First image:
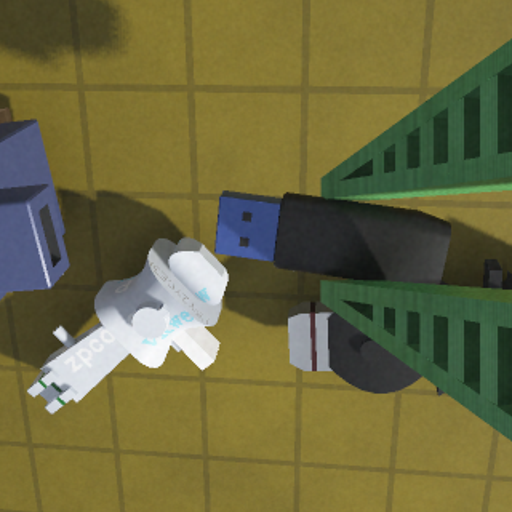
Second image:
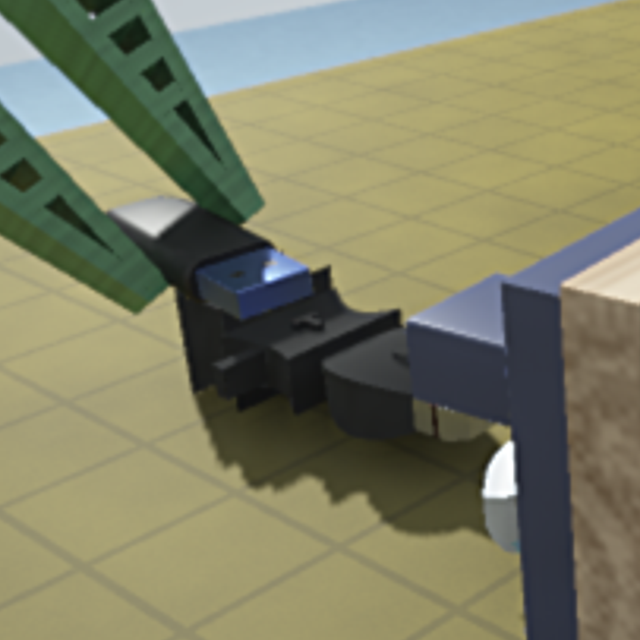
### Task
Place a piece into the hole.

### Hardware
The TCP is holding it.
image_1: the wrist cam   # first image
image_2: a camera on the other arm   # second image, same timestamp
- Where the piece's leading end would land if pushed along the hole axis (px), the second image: (461, 343)

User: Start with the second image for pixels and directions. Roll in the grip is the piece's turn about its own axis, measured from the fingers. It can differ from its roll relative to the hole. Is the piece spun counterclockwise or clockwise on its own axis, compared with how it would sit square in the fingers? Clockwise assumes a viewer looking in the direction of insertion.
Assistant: Counterclockwise

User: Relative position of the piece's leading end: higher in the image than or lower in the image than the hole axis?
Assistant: Lower

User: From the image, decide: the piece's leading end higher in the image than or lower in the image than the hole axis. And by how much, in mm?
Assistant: Lower, 1.1 mm
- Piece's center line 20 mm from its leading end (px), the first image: (319, 235)
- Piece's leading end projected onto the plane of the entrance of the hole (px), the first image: (54, 236)
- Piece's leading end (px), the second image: (276, 293)
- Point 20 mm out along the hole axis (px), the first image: (145, 227)
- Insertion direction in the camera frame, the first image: [-0.98, 0.08, 0.16]

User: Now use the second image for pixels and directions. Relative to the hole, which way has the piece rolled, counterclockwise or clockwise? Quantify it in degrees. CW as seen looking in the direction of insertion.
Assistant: Clockwise, 2 deg
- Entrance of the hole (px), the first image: (50, 235)
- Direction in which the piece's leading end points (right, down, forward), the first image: [-0.99, -0.14, 0.08]
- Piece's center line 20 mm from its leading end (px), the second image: (208, 257)
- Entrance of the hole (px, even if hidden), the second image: (455, 333)
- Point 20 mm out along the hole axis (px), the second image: (343, 304)

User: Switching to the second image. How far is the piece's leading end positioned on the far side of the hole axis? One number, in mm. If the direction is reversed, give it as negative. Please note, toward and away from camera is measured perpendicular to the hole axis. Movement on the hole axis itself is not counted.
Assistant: 1.7

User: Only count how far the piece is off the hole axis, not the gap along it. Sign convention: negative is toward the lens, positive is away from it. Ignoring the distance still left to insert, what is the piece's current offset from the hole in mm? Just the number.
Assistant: 1.7
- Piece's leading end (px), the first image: (218, 221)

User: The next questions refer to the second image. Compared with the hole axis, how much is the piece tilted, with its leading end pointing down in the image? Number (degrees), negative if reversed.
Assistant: 8

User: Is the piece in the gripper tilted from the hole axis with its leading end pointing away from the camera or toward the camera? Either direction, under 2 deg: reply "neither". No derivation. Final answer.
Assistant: Toward

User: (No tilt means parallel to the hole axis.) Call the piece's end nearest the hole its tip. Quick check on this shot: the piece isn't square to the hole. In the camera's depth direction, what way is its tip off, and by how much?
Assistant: Toward the camera, 11°

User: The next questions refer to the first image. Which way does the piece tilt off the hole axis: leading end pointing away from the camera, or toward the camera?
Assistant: Toward

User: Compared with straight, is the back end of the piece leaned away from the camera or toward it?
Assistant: Away from the camera
